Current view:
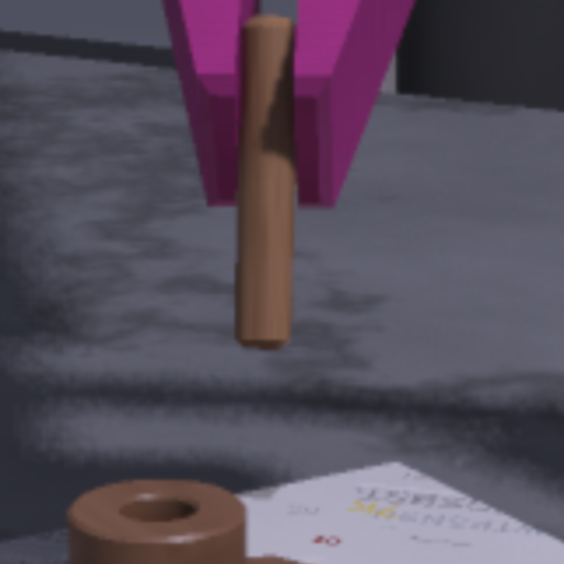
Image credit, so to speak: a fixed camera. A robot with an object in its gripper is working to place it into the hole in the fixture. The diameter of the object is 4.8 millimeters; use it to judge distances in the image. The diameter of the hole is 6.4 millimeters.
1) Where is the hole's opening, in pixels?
[157, 507]

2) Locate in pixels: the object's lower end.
[262, 348]

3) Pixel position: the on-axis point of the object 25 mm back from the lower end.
[269, 43]

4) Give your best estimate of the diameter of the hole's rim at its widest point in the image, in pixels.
76 px

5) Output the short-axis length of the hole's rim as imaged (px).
26 px

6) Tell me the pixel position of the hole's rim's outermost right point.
[195, 507]

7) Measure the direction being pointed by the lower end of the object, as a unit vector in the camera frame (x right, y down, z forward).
[-0.03, 1.00, 0.08]

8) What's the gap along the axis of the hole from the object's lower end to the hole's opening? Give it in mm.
13 mm

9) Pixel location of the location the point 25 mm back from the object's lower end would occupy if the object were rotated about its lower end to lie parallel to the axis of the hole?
[262, 45]

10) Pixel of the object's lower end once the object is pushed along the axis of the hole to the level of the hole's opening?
[261, 501]

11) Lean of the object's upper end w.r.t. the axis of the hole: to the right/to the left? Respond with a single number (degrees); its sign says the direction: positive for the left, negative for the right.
-2

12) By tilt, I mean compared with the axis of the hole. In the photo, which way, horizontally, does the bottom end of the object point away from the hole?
Left

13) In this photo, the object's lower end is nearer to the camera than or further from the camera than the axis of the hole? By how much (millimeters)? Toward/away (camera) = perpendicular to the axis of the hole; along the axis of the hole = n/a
further, 1 mm

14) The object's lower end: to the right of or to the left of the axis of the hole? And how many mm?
right, 9 mm

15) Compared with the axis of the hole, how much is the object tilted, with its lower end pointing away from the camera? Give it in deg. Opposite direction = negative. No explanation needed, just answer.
-14

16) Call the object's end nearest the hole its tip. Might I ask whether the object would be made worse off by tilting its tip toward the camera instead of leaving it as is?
Yes
